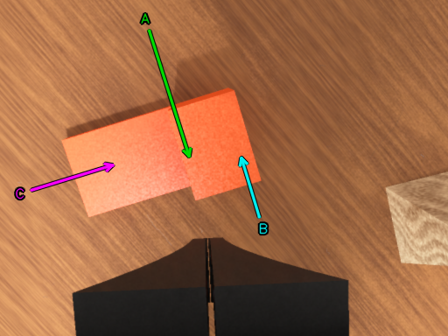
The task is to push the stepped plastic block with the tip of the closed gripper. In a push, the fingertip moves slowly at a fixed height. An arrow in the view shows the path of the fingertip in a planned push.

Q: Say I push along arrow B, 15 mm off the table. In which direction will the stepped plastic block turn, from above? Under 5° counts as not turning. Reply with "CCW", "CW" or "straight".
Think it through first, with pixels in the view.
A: The push goes from (259, 217) to (241, 157).
In the view, it goes mostly up.
The center of mass is at (185, 146).
The push's line passes right of the center of mass.
Pushing up, right of the center of mass, turns it counterclockwise.
Answer: CCW
